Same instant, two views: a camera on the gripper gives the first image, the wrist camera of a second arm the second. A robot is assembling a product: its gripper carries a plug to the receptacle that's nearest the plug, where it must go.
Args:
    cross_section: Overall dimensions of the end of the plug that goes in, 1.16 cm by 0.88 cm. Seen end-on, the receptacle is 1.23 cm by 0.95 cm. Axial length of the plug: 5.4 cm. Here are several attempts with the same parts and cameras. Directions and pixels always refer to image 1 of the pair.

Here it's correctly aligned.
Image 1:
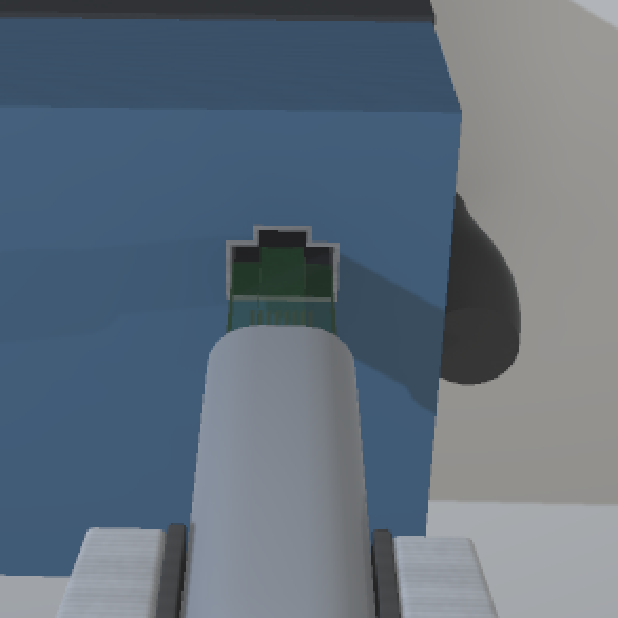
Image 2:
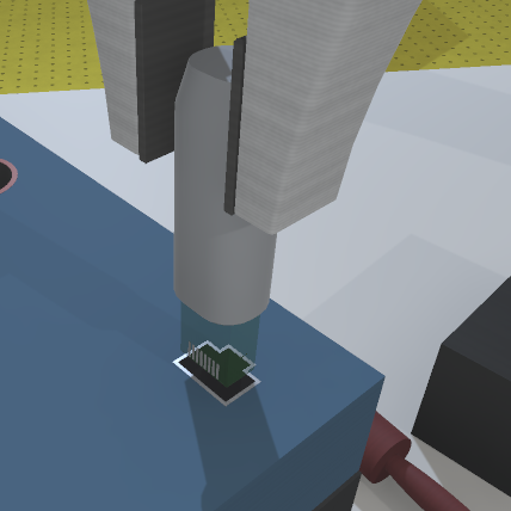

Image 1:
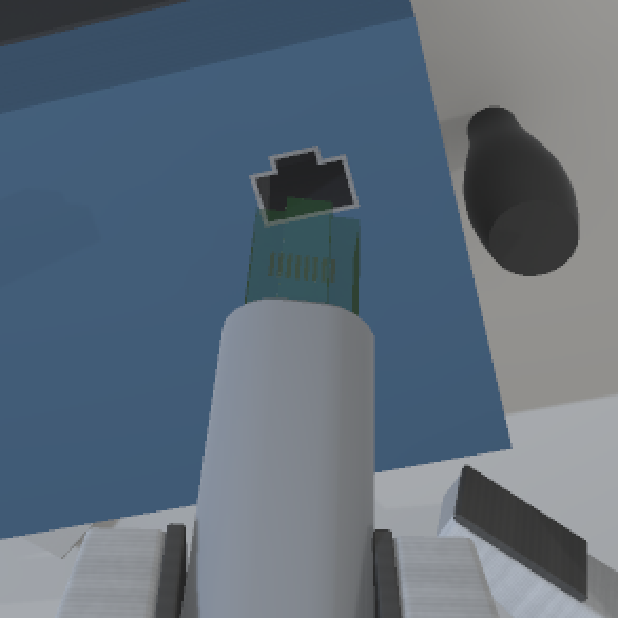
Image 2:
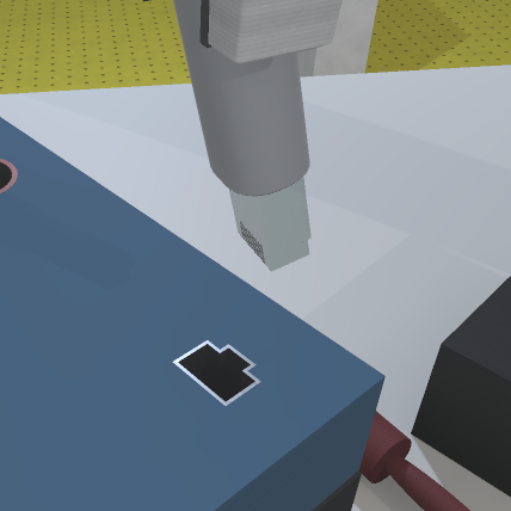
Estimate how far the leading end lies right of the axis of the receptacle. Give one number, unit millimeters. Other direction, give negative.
0.0
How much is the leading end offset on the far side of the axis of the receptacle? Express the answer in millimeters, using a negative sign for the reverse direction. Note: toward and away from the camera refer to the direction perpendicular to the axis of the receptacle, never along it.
-9.3
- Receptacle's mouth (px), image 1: [304, 191]
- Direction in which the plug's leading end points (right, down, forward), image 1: [0.09, -0.59, 0.80]

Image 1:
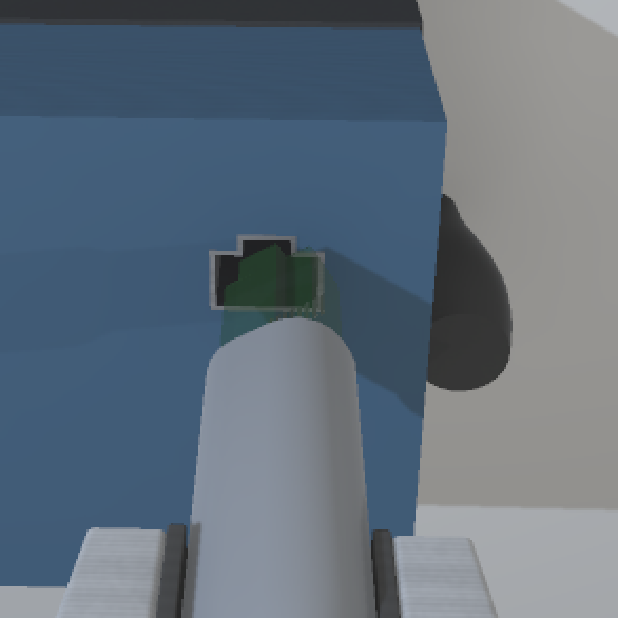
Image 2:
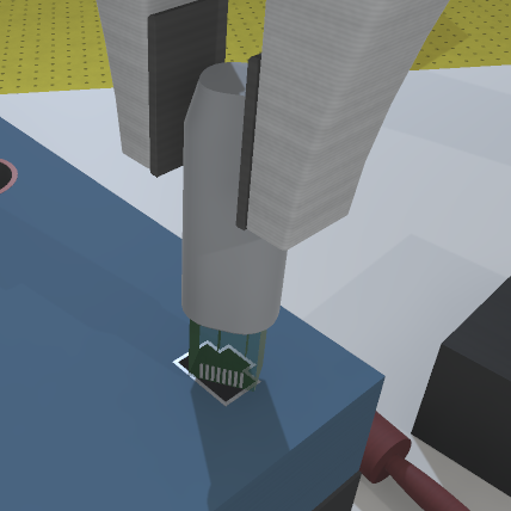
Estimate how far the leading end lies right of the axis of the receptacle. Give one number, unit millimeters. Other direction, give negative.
1.8
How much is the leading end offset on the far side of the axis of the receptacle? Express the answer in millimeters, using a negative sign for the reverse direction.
-0.5
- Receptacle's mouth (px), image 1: [266, 281]
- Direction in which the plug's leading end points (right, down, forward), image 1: [0.03, -0.40, 0.91]

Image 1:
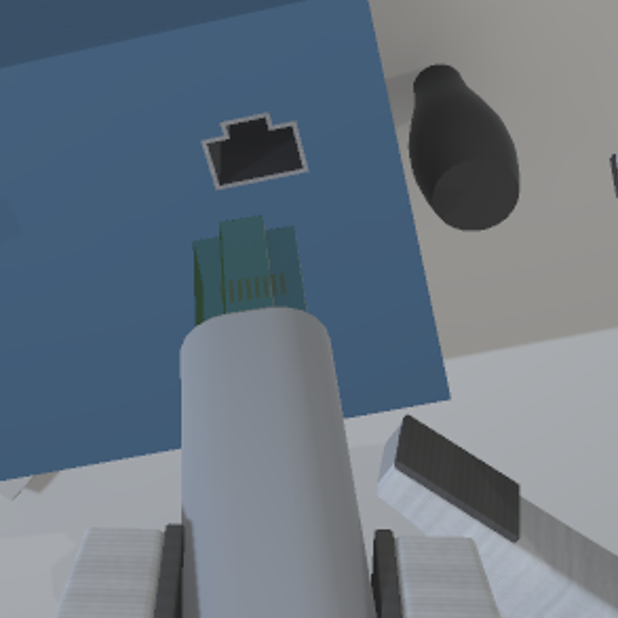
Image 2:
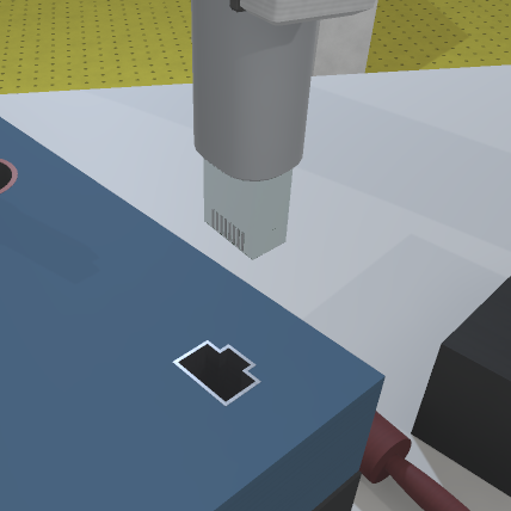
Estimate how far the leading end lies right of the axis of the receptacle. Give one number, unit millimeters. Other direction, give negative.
-1.2
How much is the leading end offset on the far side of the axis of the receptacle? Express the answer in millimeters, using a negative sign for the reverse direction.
-4.3
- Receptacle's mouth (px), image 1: [255, 156]
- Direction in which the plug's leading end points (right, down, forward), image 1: [-0.06, -0.51, 0.86]

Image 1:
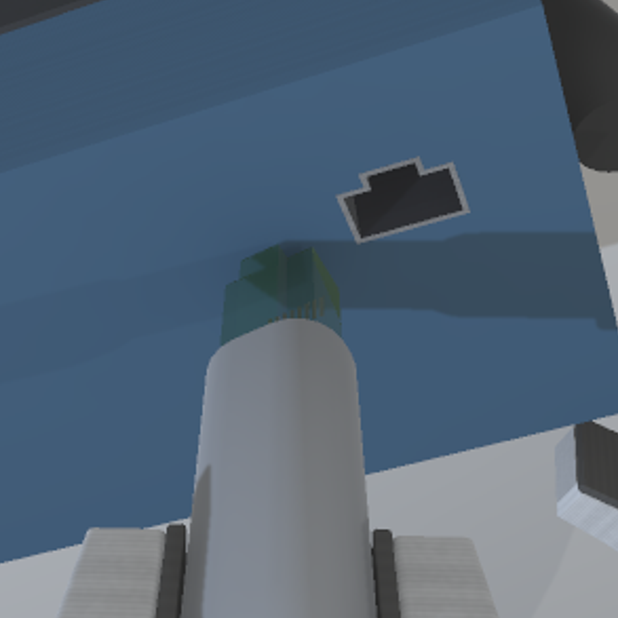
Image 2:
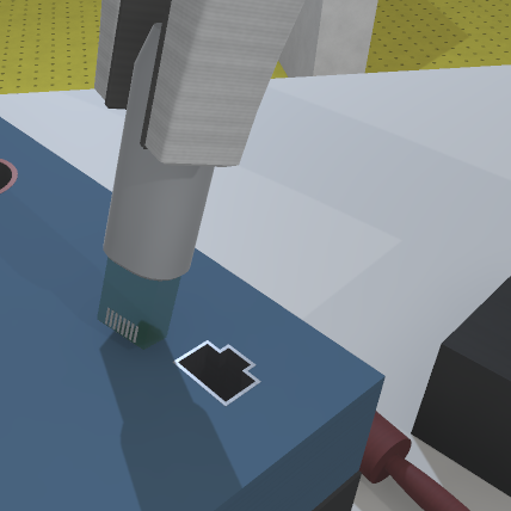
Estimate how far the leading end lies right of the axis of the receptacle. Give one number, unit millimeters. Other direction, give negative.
-15.4
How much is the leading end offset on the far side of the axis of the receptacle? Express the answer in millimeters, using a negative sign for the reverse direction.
8.8
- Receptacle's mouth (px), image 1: [403, 203]
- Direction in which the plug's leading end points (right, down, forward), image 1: [0.03, -0.40, 0.92]
